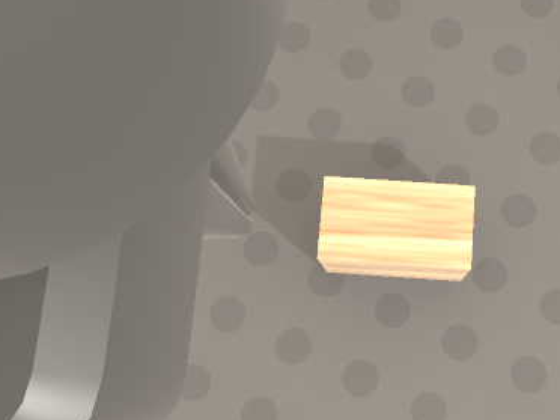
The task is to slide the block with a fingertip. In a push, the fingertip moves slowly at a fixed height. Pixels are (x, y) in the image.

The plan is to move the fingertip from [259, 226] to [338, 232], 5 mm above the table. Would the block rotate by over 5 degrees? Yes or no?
No
